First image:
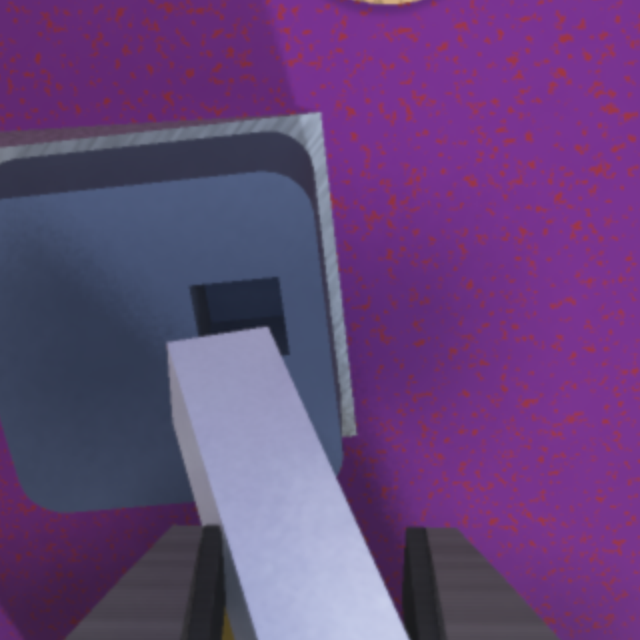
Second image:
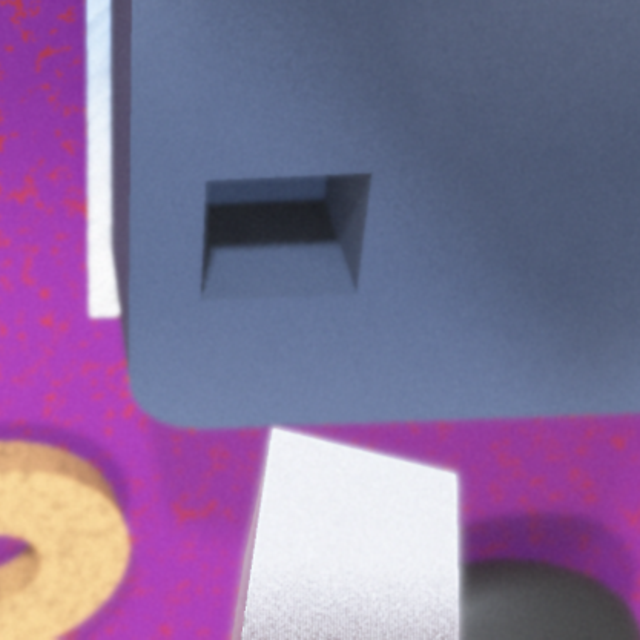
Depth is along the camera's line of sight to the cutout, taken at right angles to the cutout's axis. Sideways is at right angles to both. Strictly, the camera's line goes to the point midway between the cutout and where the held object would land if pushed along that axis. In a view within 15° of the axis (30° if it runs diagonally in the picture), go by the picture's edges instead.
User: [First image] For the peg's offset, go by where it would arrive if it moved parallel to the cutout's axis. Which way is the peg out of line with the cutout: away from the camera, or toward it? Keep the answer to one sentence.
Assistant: It is out of line toward the camera.

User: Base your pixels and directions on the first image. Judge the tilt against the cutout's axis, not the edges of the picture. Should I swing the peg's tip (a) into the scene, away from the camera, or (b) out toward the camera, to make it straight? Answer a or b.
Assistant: a

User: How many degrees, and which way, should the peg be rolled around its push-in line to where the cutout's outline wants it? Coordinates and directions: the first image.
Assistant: 6.6° counterclockwise.

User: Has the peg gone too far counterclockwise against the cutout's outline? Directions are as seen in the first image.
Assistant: No

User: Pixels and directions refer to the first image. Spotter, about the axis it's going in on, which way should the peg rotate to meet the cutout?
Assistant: Counterclockwise

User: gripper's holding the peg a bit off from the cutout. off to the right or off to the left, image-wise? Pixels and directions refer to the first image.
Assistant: to the left

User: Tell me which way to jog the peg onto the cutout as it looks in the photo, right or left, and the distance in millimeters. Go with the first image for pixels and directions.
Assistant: Right, 2 millimeters

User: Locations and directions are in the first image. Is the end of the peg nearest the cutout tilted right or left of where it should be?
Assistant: left
